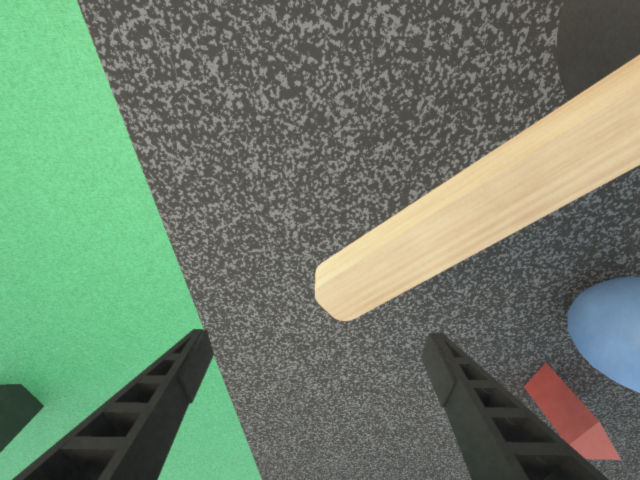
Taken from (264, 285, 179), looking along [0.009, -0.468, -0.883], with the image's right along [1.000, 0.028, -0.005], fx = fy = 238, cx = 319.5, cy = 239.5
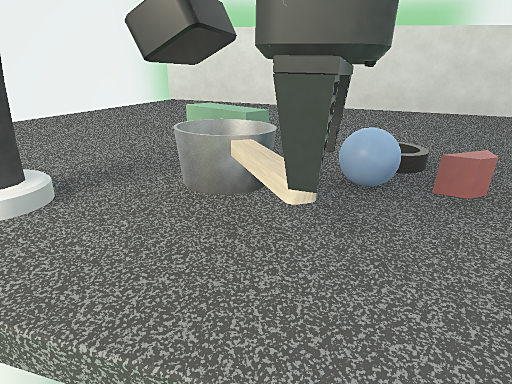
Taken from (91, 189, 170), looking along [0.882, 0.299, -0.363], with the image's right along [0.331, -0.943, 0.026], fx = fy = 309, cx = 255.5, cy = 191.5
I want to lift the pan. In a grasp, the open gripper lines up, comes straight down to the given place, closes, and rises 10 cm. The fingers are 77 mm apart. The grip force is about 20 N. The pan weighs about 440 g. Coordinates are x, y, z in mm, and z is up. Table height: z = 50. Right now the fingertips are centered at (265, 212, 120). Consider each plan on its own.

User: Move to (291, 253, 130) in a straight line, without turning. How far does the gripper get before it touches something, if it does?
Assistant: All the way

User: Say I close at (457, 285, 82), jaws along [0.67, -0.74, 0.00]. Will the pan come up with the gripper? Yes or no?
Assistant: Yes

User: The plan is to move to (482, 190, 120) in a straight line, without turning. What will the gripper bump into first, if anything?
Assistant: Nothing

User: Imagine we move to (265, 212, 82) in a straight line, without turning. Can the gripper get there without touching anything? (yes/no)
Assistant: yes
